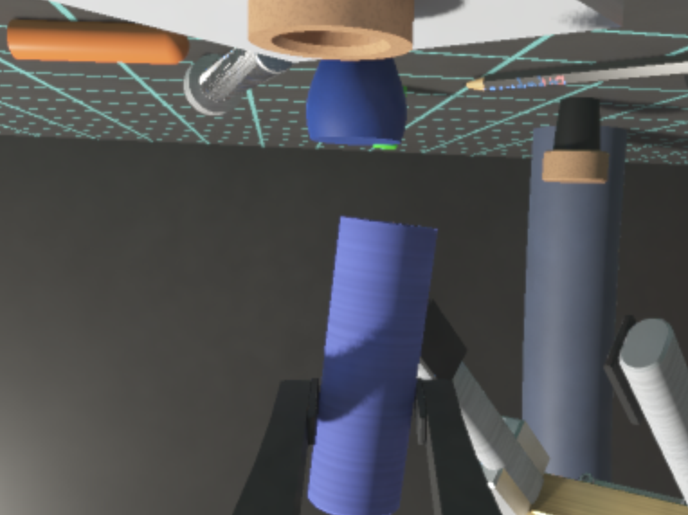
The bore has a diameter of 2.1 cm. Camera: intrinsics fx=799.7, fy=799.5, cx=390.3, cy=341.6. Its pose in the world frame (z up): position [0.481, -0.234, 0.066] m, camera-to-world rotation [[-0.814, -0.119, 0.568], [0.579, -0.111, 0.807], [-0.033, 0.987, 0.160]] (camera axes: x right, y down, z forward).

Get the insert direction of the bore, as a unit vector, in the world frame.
[0.00, 0.00, -1.00]

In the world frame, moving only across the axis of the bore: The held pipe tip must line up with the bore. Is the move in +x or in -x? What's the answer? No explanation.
+x

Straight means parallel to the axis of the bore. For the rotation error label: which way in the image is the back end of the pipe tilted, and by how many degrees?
Left, 6°

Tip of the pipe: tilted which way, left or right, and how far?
6° to the right

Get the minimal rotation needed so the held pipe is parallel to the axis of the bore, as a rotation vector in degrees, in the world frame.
[-3, -5, 0]

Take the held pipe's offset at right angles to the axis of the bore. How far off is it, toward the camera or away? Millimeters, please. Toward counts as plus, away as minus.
+5.4 mm

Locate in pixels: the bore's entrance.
(331, 44)

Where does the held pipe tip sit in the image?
(389, 222)

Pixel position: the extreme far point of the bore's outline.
(332, 54)

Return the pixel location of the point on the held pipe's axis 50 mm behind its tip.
(359, 456)

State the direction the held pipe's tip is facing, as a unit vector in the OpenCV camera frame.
[0.13, -0.98, -0.16]

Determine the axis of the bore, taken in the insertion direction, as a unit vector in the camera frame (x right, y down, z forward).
[0.03, -0.99, -0.16]

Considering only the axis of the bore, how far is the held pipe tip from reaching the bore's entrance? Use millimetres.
35.4 mm

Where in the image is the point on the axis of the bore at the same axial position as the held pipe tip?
(327, 220)

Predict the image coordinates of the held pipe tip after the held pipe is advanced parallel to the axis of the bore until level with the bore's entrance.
(395, 41)

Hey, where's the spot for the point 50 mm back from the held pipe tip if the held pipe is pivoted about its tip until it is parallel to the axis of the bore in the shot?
(381, 458)
